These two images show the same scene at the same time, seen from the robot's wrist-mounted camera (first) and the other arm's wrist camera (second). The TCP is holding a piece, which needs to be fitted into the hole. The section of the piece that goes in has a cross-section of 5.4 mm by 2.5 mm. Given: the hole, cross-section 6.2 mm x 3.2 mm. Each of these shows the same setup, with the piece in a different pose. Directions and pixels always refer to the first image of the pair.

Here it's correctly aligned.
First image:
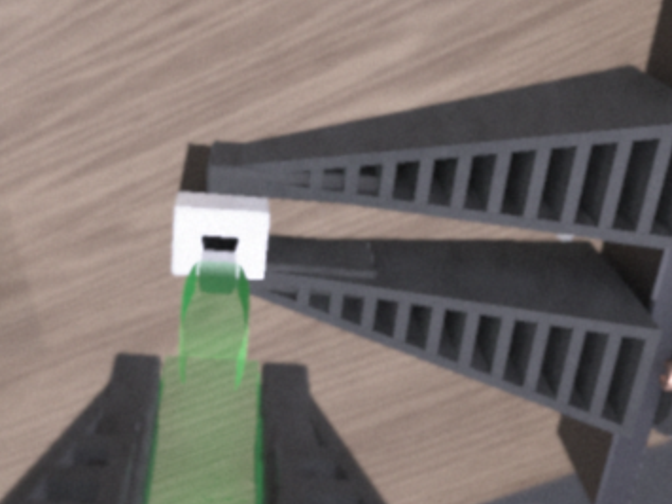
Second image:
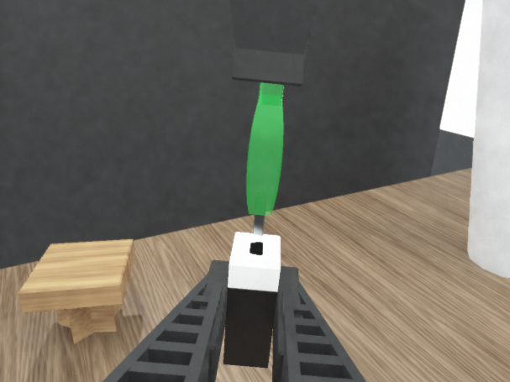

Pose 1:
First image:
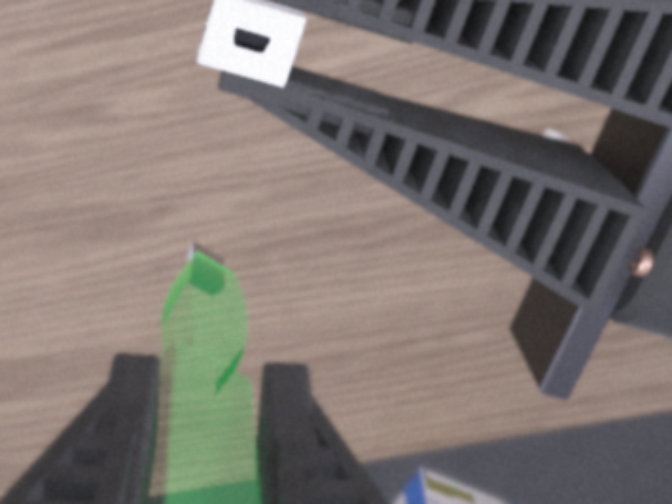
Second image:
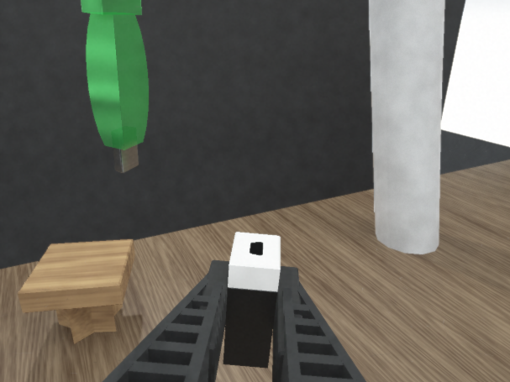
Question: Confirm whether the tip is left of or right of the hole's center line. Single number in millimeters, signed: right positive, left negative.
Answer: -5.0
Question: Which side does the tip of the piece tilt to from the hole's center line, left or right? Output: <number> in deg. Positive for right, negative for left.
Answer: -2
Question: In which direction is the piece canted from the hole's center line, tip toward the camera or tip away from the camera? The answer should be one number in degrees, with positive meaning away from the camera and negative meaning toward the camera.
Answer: -1
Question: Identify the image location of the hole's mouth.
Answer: (250, 41)

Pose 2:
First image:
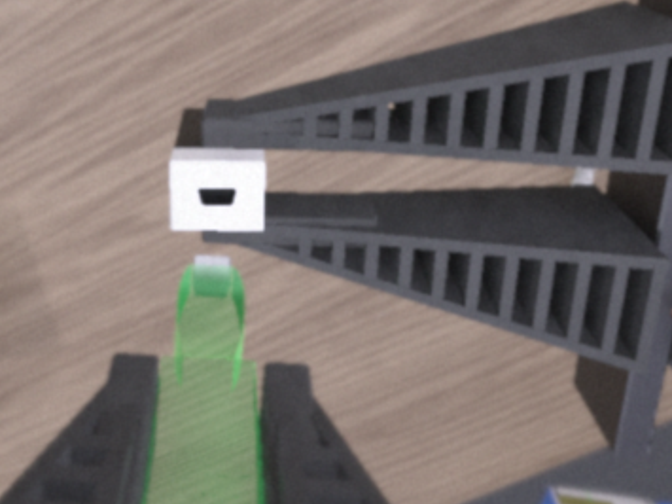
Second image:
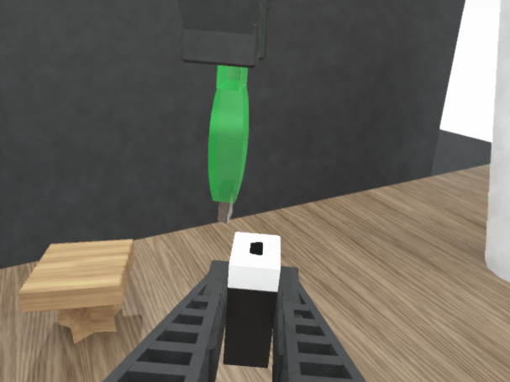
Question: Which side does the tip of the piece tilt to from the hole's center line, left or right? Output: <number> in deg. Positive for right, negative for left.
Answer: -1
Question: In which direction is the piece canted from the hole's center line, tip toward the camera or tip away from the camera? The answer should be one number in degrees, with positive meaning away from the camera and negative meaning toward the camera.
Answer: 0
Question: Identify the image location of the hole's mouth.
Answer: (217, 197)

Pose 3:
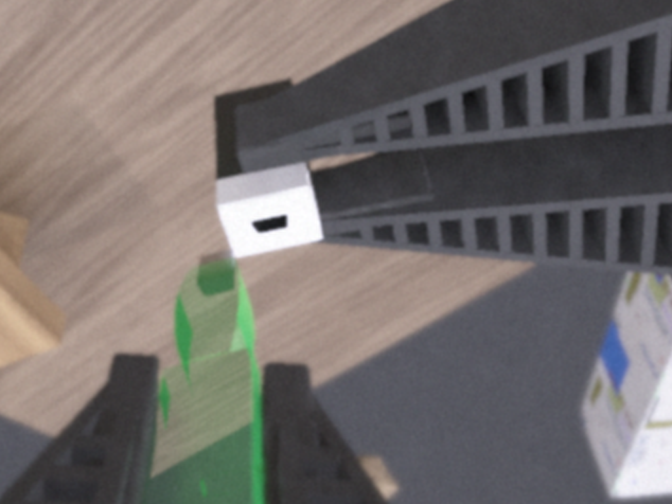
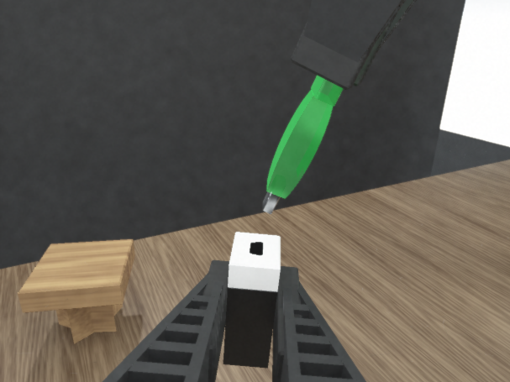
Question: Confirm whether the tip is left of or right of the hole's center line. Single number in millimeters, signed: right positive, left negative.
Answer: -8.3
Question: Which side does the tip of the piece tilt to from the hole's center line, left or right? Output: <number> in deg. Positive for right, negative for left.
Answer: +2
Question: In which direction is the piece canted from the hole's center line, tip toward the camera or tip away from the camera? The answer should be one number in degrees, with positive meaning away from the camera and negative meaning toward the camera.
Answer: +18
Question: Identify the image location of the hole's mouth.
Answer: (270, 224)

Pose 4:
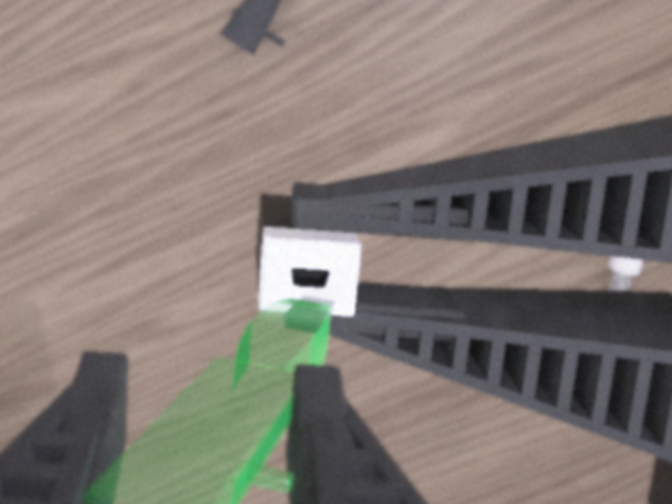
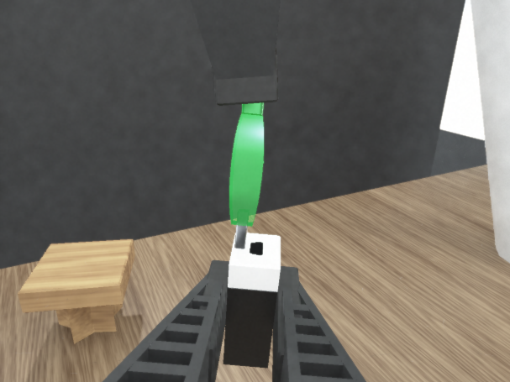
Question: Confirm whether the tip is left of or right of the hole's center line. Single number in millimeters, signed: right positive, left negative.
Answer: +0.2
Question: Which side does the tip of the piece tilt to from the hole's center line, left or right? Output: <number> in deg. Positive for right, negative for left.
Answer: +18
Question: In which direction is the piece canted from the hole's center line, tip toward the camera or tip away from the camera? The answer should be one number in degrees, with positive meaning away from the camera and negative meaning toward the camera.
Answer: +7
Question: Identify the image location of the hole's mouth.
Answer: (309, 278)

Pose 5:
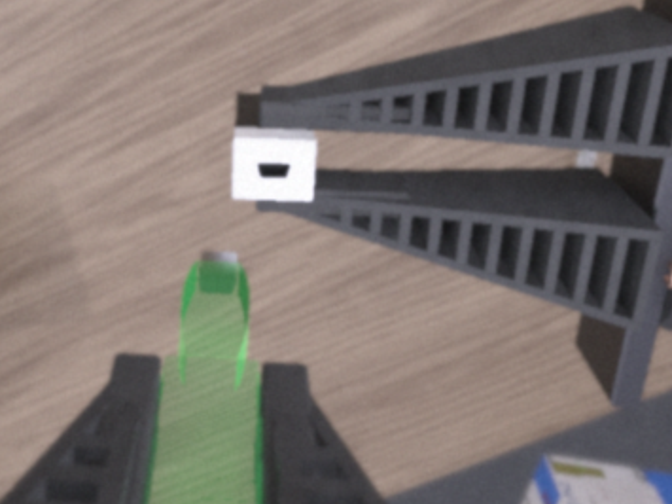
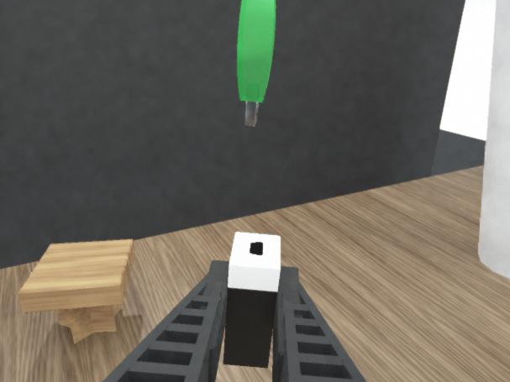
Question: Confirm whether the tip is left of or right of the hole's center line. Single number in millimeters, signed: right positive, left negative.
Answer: -8.9
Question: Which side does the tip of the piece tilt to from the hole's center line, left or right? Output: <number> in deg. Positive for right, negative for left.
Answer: 0
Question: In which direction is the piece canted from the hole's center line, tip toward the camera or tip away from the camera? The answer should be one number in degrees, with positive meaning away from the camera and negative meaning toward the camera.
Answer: 0
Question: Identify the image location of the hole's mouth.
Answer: (273, 170)
